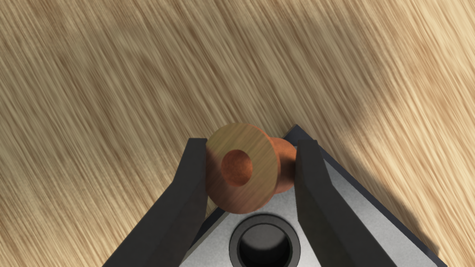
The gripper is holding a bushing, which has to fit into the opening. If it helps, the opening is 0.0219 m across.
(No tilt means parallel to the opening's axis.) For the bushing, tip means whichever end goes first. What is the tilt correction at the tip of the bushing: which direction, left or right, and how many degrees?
Left, 29°
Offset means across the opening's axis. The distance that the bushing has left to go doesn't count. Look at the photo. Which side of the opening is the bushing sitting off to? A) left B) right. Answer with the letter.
B
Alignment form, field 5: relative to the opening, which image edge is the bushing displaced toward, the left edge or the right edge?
Right edge
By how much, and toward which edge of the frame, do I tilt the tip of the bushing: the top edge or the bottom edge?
5° toward the top edge
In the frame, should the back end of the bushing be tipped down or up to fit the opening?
down
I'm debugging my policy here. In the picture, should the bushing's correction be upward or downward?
Downward
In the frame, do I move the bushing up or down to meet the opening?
down
